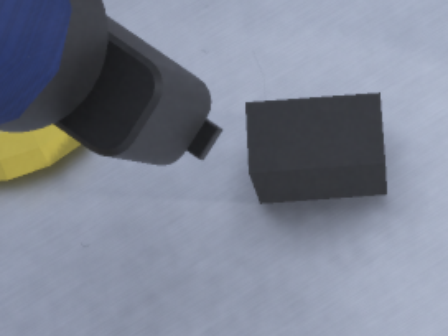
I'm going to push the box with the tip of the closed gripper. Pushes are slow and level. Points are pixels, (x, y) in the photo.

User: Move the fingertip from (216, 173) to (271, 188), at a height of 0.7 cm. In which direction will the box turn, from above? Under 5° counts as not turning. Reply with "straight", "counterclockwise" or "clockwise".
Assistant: counterclockwise
